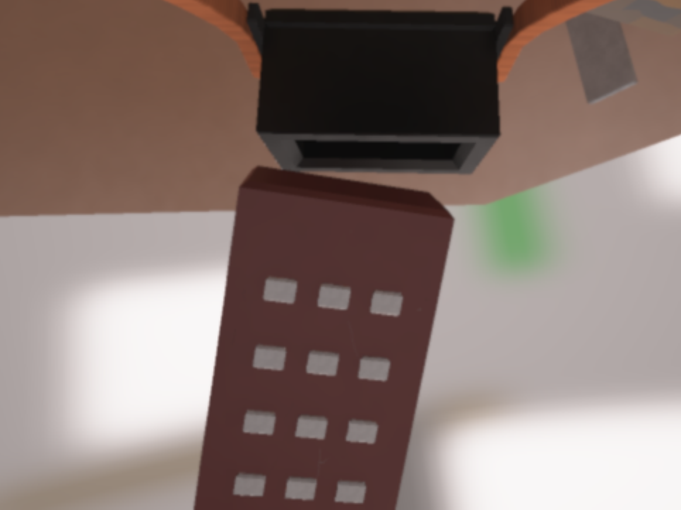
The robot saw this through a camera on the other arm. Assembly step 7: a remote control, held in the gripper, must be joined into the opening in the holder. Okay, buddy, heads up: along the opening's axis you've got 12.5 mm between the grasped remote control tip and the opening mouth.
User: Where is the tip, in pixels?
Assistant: (347, 186)

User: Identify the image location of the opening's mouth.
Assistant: (377, 156)

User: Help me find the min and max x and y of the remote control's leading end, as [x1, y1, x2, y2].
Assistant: [247, 165, 448, 210]

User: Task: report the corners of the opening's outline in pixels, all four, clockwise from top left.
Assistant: (290, 142), (465, 145), (452, 168), (302, 165)

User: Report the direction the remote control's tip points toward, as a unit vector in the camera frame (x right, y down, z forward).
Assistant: [0.17, -0.97, -0.14]

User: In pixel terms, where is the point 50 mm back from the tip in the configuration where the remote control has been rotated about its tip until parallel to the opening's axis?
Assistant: (337, 501)

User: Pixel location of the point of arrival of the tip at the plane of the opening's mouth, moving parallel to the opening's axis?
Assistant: (349, 120)

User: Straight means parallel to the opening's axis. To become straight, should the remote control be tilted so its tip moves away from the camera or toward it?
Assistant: It should be tilted so its tip moves away from the camera.

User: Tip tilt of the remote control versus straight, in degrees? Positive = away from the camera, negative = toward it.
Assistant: -22.9°

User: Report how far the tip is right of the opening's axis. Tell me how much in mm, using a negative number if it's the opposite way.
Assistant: -6

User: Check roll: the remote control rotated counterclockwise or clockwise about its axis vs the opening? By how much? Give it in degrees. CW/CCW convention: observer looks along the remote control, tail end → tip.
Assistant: Clockwise, 8.7°

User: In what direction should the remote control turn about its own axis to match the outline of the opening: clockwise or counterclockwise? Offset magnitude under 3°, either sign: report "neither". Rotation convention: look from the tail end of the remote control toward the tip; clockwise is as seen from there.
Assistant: Counterclockwise

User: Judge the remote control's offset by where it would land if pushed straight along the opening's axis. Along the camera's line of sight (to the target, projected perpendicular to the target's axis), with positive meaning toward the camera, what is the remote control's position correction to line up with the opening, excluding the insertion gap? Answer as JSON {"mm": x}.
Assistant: {"mm": -23}

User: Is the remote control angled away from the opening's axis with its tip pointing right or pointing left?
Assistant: Right

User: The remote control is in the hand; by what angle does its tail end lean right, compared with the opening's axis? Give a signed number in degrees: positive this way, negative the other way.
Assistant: -8.5

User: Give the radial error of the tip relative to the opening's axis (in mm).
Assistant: 24 mm
